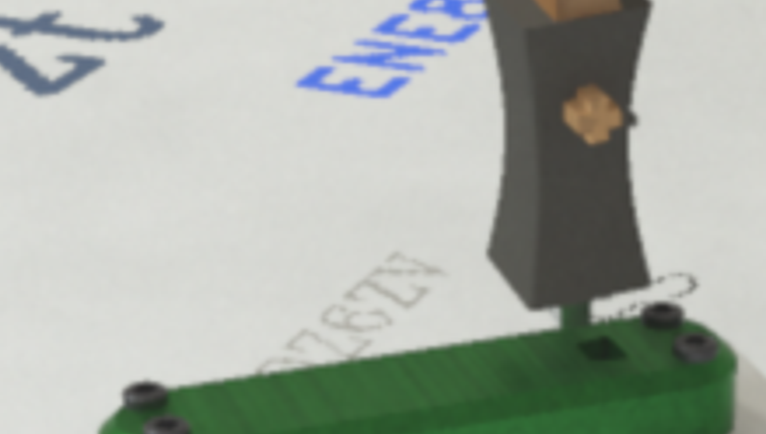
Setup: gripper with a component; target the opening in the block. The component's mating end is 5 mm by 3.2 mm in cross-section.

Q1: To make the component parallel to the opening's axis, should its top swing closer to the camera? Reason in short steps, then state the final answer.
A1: If it were straight, the component would be seen about 66° from end-on
It's seen about 60° from end-on
Its top leans 66 - 60 = 6° closer to the camera, so its tip points farther from the camera
So: no
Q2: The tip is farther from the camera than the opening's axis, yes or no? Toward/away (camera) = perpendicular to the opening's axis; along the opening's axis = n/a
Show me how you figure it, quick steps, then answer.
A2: Tip at (569, 317), opening at (601, 349)
Gap along the axis ≈ 1.4 mm
Pushed straight in, it lands at (568, 331)
Its miss has a component of 18.2 px farther from the camera
Scale that way ≈ 4.27 px/mm
Offset = 18.2 / 4.27 = 4.3 mm
So: yes
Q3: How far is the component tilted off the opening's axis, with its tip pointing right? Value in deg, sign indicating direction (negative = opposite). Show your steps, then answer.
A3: Tip at (569, 317)
30 mm back along its center line: (564, 31)
If it were straight, that would be at (571, 18)
The difference has a component of 6.7 px left
At about 10.93 px/mm, that's 6.7 / 10.93 = 0.6 mm
Its top leans asin(0.6 / 30) = 1° that way, so its tip points right
So: 1
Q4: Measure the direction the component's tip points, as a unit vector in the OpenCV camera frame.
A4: [0.05, 0.83, 0.55]
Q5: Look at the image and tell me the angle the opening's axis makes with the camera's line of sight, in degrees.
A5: 66
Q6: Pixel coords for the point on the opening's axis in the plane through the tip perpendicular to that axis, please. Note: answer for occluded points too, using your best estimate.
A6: (601, 336)
